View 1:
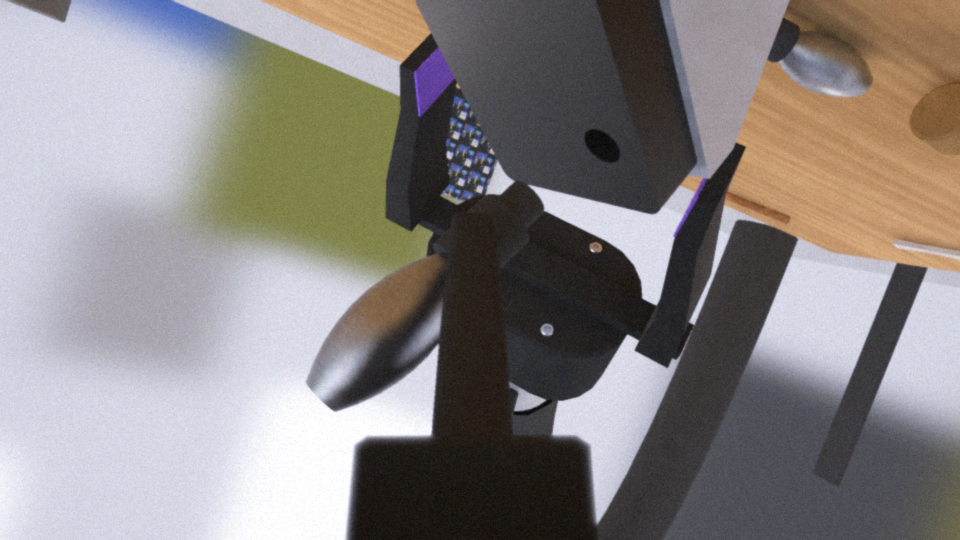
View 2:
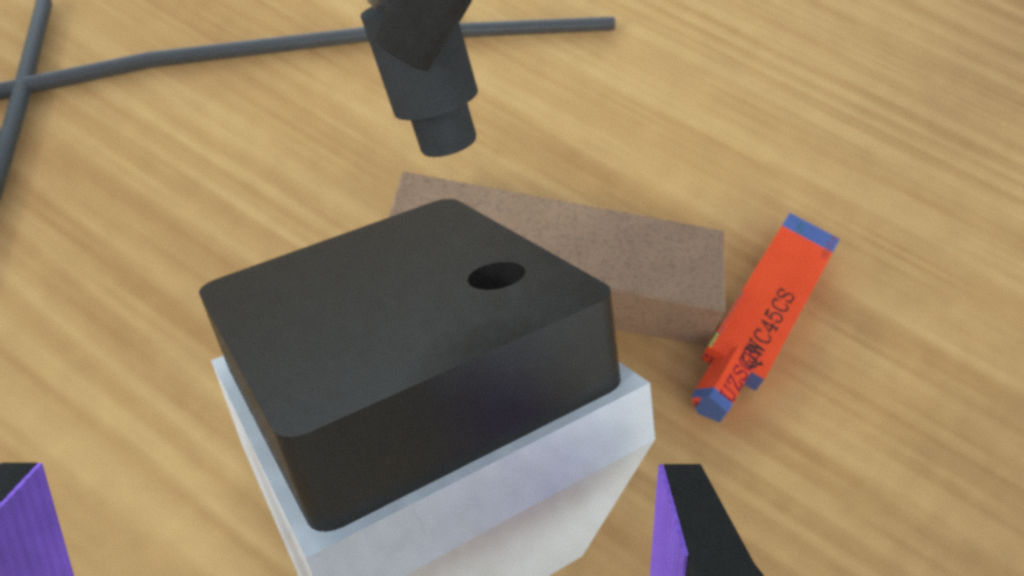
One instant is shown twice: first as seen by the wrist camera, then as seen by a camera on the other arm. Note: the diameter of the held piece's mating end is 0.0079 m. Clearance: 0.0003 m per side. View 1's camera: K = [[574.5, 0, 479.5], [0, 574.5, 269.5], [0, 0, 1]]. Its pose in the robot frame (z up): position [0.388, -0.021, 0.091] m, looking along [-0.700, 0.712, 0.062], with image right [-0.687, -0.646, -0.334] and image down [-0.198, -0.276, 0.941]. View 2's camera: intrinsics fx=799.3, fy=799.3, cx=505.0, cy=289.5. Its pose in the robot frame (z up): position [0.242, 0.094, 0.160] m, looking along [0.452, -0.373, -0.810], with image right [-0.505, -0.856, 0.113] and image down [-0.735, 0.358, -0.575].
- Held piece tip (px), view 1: (529,196)
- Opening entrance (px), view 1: (601,146)
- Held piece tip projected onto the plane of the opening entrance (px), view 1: (590,129)
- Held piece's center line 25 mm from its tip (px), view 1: (433,289)
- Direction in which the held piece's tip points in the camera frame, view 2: [0.25, 0.82, 0.52]
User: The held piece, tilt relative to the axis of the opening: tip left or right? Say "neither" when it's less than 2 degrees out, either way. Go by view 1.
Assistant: Right
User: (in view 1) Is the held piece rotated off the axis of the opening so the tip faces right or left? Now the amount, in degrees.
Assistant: Right, 3.7 degrees
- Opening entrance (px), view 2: (496,275)
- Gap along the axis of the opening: 19.5 mm
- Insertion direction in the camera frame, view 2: [0.16, 0.87, 0.47]
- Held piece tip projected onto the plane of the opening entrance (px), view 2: (474,270)
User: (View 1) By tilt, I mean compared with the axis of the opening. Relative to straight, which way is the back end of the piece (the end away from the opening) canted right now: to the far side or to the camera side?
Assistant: Far side
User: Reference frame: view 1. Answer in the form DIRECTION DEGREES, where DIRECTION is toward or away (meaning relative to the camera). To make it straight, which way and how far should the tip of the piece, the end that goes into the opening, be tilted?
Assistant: away 5.3
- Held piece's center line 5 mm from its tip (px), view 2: (438,110)
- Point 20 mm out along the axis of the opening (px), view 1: (541,214)
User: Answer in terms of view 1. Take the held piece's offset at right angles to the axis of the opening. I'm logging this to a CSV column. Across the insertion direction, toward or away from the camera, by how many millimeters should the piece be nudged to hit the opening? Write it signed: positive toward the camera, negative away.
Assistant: -1.4
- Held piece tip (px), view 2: (449,144)
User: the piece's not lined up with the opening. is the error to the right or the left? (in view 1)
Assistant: to the left
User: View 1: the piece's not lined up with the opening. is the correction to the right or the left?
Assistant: to the right
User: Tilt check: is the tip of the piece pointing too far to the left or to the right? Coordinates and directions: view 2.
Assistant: right
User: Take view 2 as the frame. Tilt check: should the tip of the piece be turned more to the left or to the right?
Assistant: left
